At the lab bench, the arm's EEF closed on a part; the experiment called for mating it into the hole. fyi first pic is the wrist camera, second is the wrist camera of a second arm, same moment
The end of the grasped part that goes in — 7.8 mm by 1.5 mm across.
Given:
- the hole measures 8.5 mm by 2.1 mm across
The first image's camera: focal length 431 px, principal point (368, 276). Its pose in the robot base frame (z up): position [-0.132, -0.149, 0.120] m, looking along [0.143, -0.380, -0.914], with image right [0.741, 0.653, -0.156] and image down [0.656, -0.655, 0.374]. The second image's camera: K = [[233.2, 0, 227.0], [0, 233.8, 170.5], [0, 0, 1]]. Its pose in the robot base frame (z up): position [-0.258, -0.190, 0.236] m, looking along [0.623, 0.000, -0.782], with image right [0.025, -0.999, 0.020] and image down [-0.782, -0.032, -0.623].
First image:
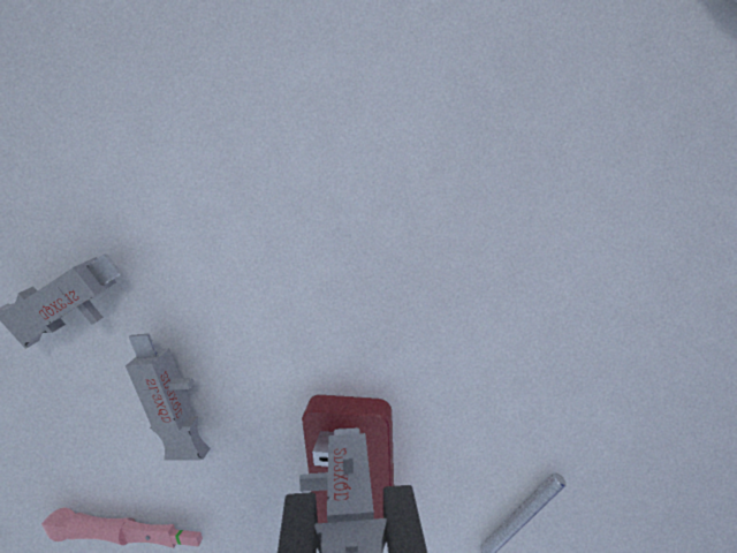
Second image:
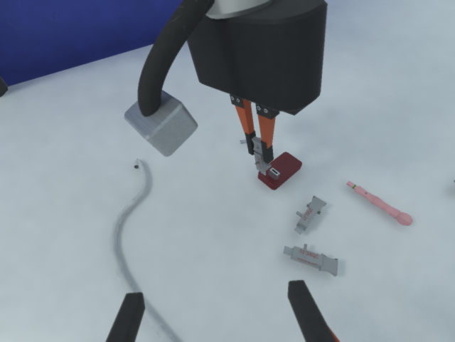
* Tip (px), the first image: (346, 430)
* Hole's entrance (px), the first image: (331, 460)
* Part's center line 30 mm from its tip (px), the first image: (350, 512)
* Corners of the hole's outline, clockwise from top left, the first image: (318, 456), (344, 458), (344, 463), (319, 461)
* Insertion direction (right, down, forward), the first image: [0.16, -0.37, 0.91]
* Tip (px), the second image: (263, 173)
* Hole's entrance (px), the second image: (274, 171)
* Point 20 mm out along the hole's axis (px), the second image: (277, 160)
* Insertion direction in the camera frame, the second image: [-0.02, 0.62, 0.78]
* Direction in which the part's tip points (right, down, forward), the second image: [0.20, 0.69, 0.69]
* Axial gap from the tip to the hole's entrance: 2 mm
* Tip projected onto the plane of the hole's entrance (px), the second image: (263, 174)
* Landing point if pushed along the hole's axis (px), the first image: (348, 426)

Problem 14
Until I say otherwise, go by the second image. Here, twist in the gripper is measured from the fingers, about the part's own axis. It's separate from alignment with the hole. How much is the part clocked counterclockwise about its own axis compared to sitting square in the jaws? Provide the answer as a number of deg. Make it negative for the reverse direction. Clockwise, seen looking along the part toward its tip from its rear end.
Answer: 0

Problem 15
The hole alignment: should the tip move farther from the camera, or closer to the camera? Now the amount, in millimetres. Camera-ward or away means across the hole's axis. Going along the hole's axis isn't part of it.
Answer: Farther, 9 mm

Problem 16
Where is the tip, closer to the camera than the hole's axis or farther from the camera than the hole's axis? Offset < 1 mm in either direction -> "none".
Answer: Closer

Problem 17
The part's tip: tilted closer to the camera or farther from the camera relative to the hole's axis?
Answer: Closer

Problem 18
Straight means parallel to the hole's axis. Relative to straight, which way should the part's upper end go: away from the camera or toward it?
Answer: Its upper end should go toward the camera.

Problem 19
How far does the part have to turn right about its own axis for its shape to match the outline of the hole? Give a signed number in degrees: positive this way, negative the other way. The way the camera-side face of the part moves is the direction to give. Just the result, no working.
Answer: 1

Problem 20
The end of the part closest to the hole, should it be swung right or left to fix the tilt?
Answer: It should be swung left.

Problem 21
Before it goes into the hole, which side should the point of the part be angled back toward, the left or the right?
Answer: It should be angled back toward the left.
